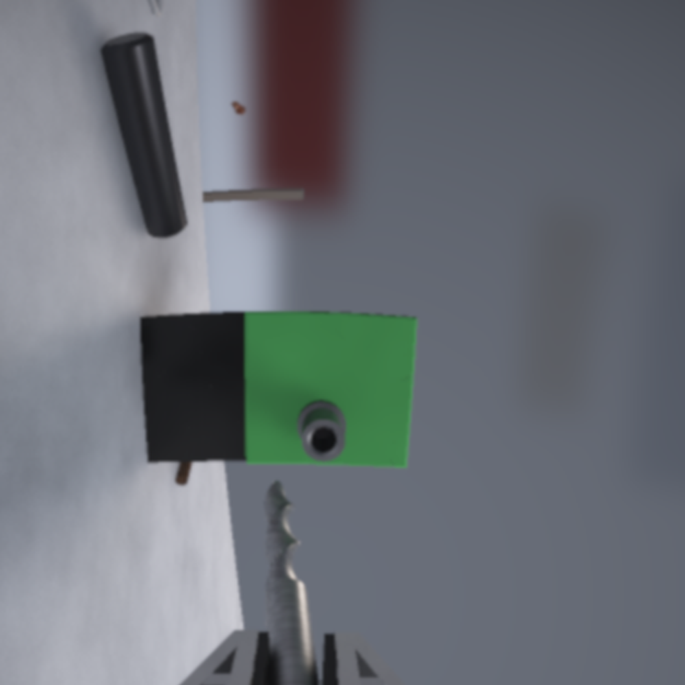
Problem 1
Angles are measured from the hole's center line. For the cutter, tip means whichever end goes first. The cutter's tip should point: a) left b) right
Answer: b
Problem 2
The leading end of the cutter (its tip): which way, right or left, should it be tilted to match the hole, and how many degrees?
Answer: Right, 4°
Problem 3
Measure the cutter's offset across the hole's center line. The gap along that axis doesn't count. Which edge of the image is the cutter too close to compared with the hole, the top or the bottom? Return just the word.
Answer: bottom
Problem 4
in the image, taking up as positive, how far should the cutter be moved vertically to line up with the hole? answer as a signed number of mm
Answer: +10.9 mm
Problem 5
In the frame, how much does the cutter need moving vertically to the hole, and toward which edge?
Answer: 10.9 mm, toward the top edge
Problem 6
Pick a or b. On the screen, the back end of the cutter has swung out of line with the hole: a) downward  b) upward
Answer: a
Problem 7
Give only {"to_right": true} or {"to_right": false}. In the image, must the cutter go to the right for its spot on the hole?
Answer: {"to_right": true}
